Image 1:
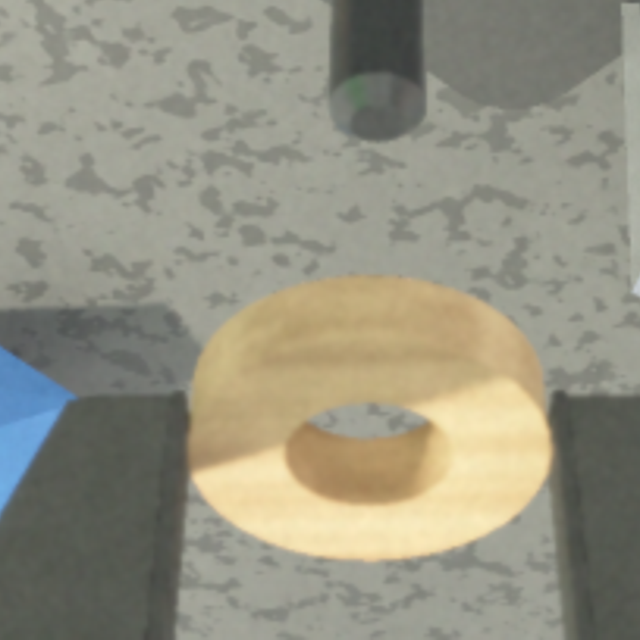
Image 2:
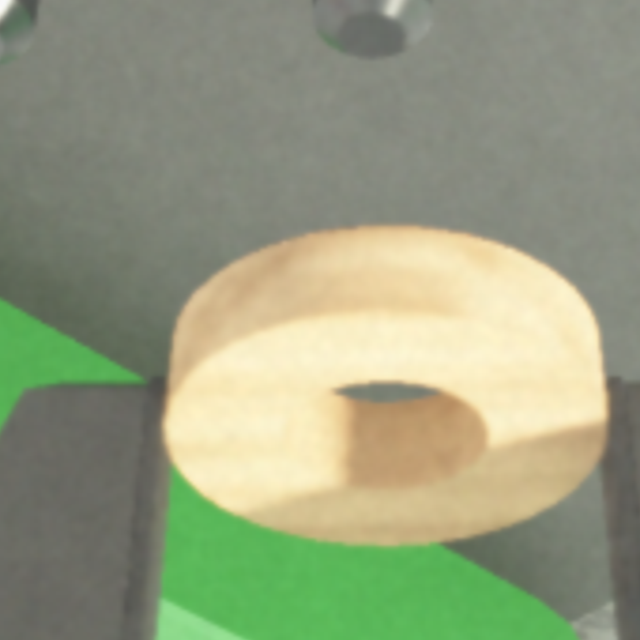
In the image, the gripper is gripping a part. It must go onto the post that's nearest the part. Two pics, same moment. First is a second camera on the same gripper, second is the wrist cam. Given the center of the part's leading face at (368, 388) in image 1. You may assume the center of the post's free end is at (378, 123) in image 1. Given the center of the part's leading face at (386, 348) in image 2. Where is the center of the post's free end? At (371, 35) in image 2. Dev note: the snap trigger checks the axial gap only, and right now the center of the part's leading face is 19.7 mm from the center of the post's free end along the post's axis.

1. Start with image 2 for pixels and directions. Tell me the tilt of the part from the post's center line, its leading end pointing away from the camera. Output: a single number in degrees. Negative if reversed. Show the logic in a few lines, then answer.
Leading end at (386, 348)
10 mm back along its center line: (386, 559)
If it were straight, that would be at (386, 553)
The difference has a component of 6.1 px away from the camera
At about 12.86 px/mm, that's 6.1 / 12.86 = 0.5 mm
Its back end leans asin(0.5 / 10) = 3° that way, so its leading end points toward the camera
Final answer: -3

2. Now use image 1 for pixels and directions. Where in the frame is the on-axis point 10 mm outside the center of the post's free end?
(379, 246)

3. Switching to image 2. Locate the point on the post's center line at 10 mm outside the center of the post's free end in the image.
(371, 183)

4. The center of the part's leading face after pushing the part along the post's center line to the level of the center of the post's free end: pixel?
(384, 32)

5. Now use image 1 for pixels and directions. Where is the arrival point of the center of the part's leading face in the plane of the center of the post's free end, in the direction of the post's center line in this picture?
(367, 126)

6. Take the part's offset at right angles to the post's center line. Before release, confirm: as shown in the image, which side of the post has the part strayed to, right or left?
Left

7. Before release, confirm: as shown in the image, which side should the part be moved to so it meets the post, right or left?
Right
